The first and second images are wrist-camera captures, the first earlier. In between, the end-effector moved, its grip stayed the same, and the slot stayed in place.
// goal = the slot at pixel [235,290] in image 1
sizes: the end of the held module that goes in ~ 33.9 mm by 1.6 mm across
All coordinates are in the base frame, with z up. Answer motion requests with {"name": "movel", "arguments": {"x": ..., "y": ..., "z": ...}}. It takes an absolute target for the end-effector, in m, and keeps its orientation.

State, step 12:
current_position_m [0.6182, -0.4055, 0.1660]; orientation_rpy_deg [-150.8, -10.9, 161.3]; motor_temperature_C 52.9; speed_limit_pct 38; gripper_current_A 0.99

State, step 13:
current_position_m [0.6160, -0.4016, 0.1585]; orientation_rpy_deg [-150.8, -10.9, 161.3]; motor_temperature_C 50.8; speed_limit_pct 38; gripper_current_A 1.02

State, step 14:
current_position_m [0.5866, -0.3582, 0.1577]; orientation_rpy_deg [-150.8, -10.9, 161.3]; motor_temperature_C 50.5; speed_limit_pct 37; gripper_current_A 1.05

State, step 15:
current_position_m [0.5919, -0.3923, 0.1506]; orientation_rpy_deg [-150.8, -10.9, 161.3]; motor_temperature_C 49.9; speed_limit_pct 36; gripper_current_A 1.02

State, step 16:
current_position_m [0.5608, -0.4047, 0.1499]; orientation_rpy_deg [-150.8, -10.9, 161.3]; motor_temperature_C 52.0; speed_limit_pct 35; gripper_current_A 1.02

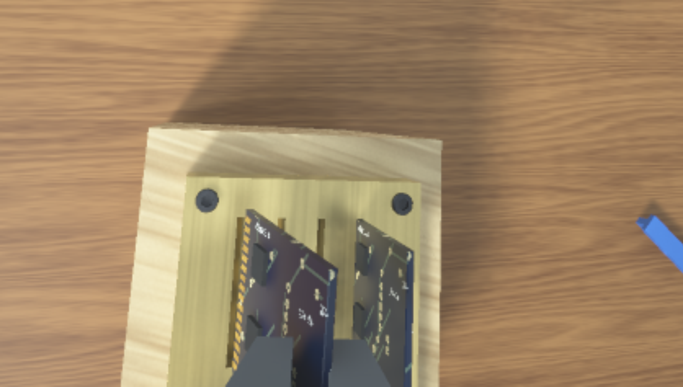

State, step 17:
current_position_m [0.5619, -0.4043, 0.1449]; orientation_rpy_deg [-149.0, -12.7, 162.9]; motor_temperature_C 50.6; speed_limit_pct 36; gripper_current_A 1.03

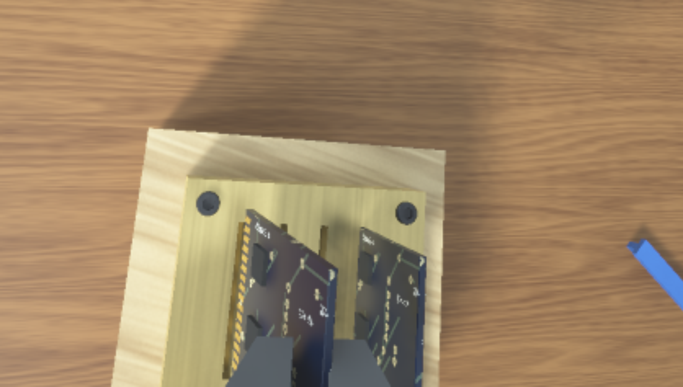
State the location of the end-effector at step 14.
[0.5866, -0.3582, 0.1577]
